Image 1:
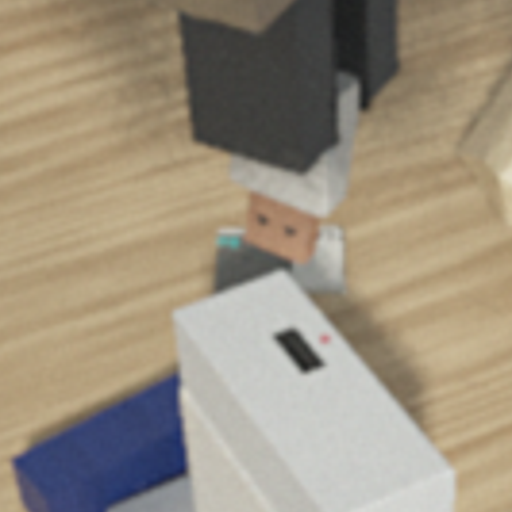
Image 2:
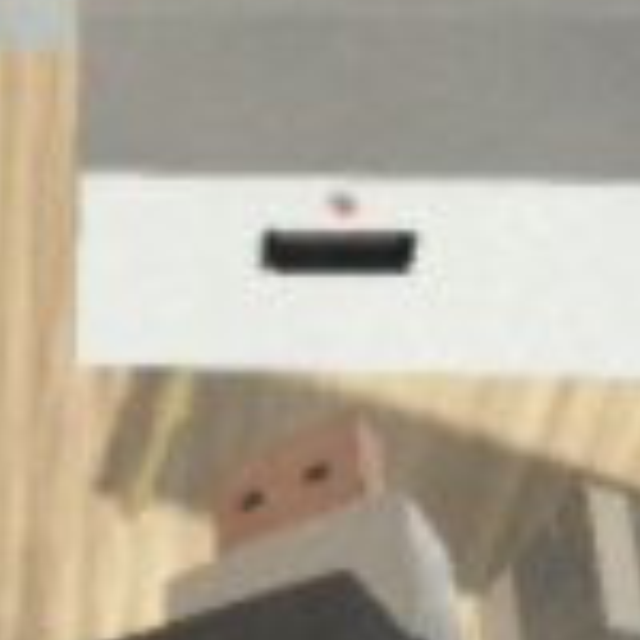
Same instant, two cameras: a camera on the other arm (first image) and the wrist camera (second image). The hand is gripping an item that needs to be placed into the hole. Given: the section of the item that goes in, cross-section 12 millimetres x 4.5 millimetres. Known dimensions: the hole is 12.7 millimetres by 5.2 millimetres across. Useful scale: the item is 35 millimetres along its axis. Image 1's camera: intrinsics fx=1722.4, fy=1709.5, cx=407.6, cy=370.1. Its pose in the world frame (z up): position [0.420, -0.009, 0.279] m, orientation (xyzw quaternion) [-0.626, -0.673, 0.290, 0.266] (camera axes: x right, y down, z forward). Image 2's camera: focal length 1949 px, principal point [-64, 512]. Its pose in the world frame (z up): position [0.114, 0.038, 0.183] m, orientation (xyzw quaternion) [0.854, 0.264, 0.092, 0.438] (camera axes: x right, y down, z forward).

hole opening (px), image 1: [298, 350]
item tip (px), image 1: [280, 247]
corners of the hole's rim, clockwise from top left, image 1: [269, 334], [294, 325], [328, 365], [302, 376]
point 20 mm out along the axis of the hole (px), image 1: [293, 265]
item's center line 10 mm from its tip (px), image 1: [285, 199]
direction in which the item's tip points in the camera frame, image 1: [-0.15, 0.77, 0.62]
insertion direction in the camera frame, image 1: [0.01, 0.72, 0.69]
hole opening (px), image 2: [337, 252]
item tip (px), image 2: [293, 455]
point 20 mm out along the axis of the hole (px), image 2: [350, 442]
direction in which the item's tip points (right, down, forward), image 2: [0.08, -0.68, 0.73]
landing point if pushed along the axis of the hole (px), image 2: [284, 253]
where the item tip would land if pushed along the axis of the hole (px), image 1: [286, 337]
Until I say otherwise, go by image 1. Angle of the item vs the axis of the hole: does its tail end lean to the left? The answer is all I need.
no
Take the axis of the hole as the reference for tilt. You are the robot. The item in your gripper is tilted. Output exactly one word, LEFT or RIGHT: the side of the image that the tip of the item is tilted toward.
LEFT
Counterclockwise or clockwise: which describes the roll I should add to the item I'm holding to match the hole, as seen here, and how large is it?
Clockwise, 33°.
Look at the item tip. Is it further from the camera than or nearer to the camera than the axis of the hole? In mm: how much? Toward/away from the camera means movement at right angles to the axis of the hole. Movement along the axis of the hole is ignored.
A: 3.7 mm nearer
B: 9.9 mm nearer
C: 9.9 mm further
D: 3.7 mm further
D
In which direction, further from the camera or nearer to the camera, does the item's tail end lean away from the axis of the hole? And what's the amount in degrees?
further, 4 deg
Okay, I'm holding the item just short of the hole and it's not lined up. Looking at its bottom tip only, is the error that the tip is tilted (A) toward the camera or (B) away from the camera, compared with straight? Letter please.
A
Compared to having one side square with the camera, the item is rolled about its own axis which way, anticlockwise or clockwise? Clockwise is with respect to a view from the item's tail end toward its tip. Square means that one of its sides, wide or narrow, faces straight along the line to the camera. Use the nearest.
clockwise
